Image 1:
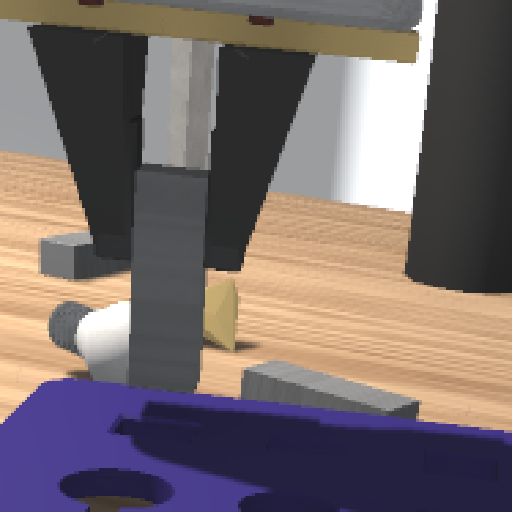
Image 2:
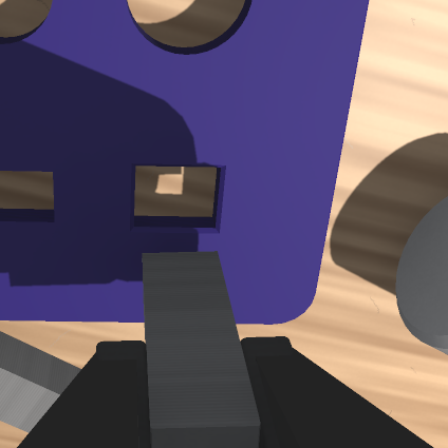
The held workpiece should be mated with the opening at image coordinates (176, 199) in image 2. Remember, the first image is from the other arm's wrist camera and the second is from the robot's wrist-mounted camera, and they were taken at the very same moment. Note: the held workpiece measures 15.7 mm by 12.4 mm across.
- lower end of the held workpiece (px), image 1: (164, 383)
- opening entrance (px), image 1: (155, 427)
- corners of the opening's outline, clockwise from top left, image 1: (123, 414), (198, 423), (188, 441), (110, 432)
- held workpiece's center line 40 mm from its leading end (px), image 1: (173, 204)
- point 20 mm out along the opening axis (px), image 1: (159, 339)
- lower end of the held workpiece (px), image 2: (179, 276)
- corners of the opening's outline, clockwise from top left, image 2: (135, 167), (221, 169), (215, 230), (133, 228)
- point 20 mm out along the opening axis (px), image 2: (184, 249)
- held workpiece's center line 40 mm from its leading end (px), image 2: (199, 420)
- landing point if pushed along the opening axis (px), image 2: (177, 260)
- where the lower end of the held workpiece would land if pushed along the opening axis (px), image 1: (162, 409)

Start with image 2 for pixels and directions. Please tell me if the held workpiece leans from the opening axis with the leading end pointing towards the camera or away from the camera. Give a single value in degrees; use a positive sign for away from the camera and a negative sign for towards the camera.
0

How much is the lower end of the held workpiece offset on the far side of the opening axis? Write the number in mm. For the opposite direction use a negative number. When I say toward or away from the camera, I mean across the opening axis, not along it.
15.1

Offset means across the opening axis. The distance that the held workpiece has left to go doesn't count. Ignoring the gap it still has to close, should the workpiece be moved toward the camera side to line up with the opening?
Yes

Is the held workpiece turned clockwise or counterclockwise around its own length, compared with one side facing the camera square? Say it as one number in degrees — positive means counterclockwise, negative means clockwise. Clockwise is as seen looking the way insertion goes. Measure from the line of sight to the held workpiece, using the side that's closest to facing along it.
-7

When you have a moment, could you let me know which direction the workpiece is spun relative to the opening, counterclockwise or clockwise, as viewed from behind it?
Counterclockwise

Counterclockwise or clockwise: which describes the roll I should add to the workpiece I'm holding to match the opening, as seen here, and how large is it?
Clockwise, 3°.
